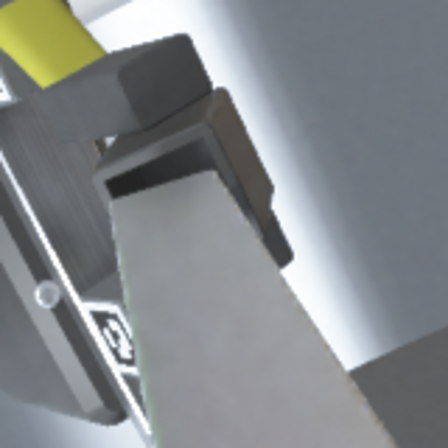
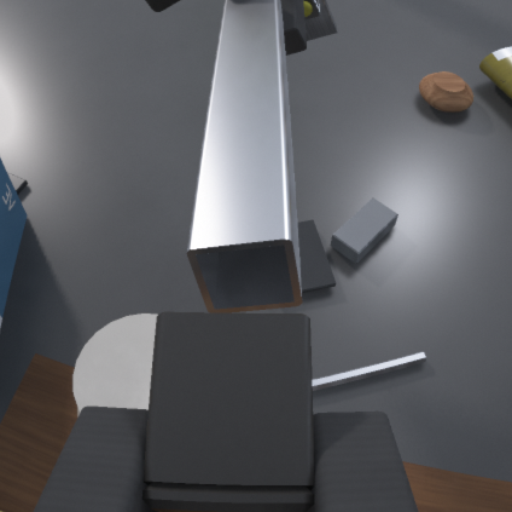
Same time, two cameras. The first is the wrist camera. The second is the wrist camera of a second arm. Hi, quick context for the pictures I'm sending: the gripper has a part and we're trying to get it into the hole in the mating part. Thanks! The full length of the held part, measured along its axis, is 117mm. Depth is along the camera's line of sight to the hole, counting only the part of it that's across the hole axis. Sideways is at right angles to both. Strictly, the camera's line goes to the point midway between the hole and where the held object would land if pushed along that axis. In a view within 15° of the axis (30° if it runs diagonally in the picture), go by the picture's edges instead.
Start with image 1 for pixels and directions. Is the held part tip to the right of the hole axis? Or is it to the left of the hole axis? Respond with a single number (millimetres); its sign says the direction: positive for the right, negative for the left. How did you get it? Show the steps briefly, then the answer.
Tip at (177, 238), hole at (177, 208)
Gap along the axis ≈ 9.9 mm
Pushed straight in, it lands at (186, 215)
Its miss has a component of 11.1 px to the right
Scale that way ≈ 7.2 px/mm
Offset = 11.1 / 7.2 = 1.5 mm
=> +1.5
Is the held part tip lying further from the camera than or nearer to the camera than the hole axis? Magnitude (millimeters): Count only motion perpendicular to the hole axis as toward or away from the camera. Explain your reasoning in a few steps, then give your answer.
Image 1: tip at (177, 238), hole at (177, 208)
Image 2: tip at (247, 279), hole at (235, 340)
Let g be the gap along the axis, d the offset away from image 1's camera, and s the offset to the right in image 1
s ≈ 1.5 mm
In image 1 it looks 3.6 mm out along the axis: 0.33 g + 0.94 d - 0.01 s = 3.6
In image 2 it looks 9.0 mm out along the axis: 0.93 g + 0.28 d - 0.24 s = 9.0
Solving: g = 10.0 mm, d = 0.3 mm
=> further, 0.3 mm
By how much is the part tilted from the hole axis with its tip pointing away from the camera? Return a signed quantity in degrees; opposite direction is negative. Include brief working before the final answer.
Tip at (177, 238)
50 mm back along its center line: (224, 357)
If it were straight, that would be at (115, 408)
The difference has a component of 79.9 px nearer to the camera
At about 9.37 px/mm, that's 79.9 / 9.37 = 8.5 mm
Its rear end leans asin(8.5 / 50) = 10° that way, so its tip points further from the camera
=> +10
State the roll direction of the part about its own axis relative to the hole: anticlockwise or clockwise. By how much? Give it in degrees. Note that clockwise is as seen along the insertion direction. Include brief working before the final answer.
Across its tip, its midline runs from (123, 255) to (231, 221)
Matched to the hole, that would run from (127, 264) to (228, 212)
So it's rolled about 9° clockwise
=> clockwise, 9 degrees
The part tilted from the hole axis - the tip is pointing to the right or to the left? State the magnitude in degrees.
left, 9 degrees
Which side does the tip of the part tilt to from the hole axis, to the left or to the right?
left
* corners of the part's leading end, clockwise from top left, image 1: (106, 202), (215, 167), (247, 273), (140, 307)
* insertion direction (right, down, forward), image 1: [-0.05, -0.29, 0.95]
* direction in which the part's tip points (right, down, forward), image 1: [-0.27, -0.19, 0.94]
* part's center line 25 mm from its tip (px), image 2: (250, 173)
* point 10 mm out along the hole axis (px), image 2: (237, 276)
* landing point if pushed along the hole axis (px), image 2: (245, 342)
